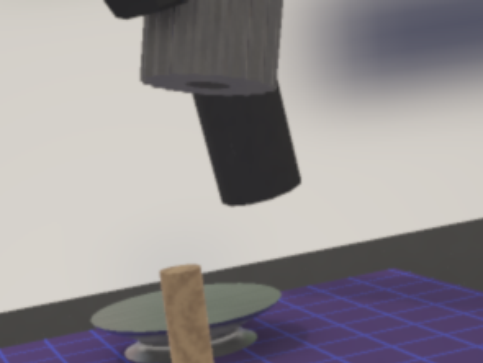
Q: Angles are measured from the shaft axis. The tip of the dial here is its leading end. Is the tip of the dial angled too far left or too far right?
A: Too far left

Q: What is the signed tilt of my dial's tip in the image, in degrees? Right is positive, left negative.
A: -12°

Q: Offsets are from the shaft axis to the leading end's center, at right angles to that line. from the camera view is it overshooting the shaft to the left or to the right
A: to the right

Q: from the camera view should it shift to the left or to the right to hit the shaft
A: to the left

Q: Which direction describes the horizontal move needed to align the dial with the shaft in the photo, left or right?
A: Left

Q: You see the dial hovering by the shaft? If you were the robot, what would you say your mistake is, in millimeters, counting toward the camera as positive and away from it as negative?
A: -3.2 mm

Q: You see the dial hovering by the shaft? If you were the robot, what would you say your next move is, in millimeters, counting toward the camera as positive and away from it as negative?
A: +3.2 mm

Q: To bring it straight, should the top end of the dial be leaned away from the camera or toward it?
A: Lean it 9 degrees toward the camera.

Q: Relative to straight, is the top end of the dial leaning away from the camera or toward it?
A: It leans 9 degrees away from the camera.
